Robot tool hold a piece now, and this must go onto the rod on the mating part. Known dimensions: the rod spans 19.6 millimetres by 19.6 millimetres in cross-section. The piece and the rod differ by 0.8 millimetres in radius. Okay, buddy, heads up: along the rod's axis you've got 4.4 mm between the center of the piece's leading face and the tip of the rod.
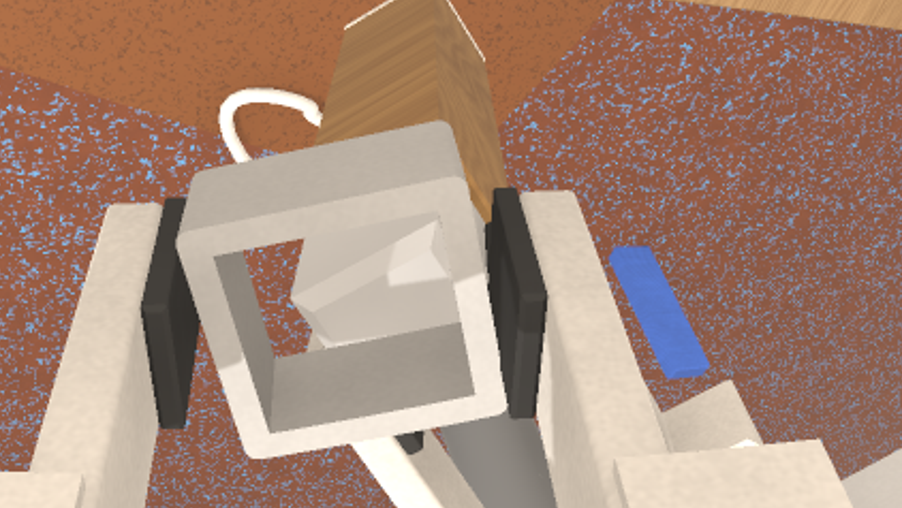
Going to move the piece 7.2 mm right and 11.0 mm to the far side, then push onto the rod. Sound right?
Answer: Not yet. Swing the piece's tail end 5° left and 2° to the near side, pivoting on its leading end. Roll it 20° counterclockwise, as seen from its tail end. Then make that move, and push it straight on.

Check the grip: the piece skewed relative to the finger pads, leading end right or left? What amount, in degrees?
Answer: 0°

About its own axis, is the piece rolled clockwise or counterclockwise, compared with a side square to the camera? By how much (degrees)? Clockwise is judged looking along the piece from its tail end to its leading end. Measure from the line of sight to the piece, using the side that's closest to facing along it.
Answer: 11° counterclockwise

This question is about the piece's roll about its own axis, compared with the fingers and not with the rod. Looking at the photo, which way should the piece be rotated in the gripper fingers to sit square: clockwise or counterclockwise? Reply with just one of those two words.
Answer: clockwise

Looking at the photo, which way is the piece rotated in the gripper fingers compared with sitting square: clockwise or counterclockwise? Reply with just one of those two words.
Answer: counterclockwise

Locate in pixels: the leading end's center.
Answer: [346, 259]

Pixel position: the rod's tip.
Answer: [406, 333]

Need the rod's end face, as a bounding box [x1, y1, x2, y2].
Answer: [312, 249, 498, 410]

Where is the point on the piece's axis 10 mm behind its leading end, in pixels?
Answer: [348, 308]

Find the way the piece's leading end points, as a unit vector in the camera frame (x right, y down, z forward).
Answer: [0.00, -0.40, 0.92]

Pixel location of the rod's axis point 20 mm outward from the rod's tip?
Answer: [401, 433]

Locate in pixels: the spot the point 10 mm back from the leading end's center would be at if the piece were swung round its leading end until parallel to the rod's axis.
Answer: [340, 303]

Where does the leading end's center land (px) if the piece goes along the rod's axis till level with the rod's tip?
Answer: [349, 241]

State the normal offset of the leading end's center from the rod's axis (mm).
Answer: 13.2
